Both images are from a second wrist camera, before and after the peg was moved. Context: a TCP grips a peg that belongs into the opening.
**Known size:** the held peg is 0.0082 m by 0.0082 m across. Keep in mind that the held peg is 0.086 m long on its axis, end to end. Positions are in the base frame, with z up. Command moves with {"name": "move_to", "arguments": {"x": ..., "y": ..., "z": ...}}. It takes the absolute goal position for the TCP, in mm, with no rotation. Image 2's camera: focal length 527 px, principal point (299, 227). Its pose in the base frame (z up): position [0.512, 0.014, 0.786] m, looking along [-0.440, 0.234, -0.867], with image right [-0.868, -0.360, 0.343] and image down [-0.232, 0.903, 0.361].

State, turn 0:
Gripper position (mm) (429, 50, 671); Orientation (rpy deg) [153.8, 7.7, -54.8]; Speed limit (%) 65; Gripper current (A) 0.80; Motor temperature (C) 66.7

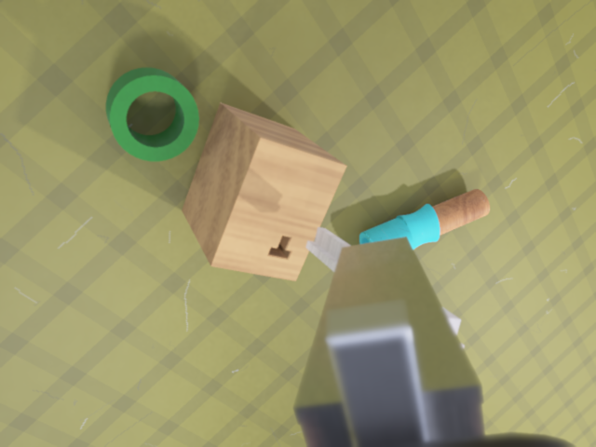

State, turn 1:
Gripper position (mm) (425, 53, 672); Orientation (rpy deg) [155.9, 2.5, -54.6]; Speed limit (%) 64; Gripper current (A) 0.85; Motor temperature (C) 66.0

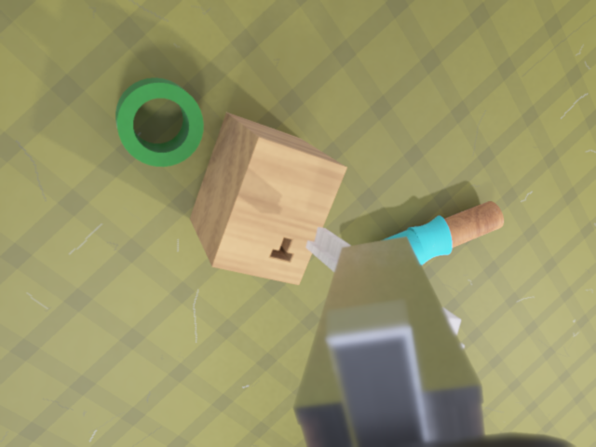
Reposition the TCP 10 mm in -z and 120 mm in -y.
{"name": "move_to", "arguments": {"x": 425, "y": -67, "z": 662}}
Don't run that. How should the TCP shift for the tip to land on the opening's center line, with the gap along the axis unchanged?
{"name": "move_to", "arguments": {"x": 431, "y": 64, "z": 672}}
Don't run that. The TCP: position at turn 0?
(429, 50, 671)
